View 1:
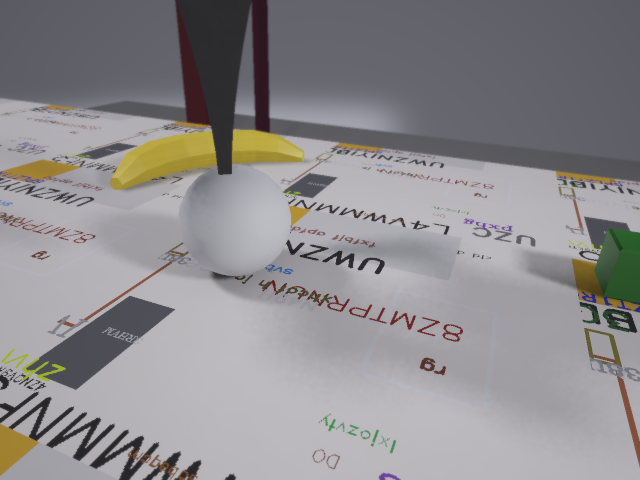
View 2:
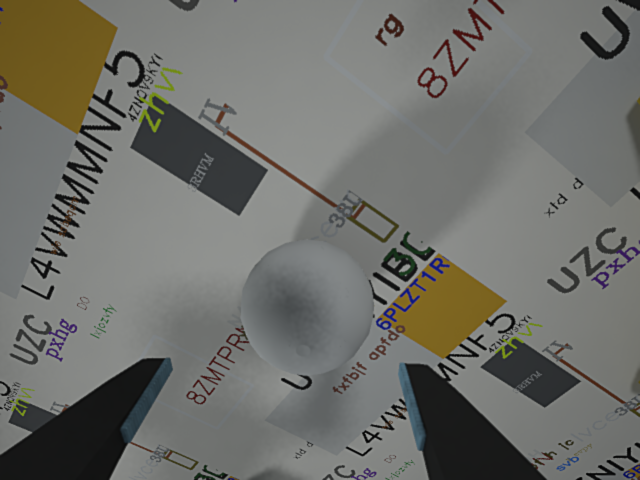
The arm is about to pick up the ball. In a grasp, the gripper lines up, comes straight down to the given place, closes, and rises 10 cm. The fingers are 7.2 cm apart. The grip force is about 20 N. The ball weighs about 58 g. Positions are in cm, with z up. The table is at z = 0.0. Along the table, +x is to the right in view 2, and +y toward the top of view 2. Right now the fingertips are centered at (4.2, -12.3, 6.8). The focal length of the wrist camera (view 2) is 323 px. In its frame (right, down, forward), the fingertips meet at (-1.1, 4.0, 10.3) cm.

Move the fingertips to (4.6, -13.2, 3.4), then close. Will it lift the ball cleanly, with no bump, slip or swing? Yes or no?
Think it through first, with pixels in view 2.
Open fingertips: (219, 320) and (388, 323)
Their height above the table: 3.4 cm
Way in: clear.
The fingers overlap it by 2.3 cm from their tips.
Width at the pads: 5.4 cm
Once gripped, the pads press on it about 15° from head-on.
Weight: about 58 g
Center of mass: (307, 304), 0.5 cm horizontally from the middle of where it's gripped
The pads can hold that.
Answer: Yes

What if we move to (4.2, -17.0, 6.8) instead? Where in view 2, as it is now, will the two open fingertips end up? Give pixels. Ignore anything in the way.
(194, 460) and (386, 465)

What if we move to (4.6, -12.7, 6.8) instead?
(184, 373) and (407, 378)

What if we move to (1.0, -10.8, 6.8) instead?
(56, 322) and (293, 327)

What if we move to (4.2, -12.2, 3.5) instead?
(207, 302) and (382, 306)

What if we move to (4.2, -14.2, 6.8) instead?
(182, 407) and (393, 412)

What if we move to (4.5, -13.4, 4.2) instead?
(212, 337) and (388, 340)

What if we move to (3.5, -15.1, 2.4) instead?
(208, 340) and (359, 343)
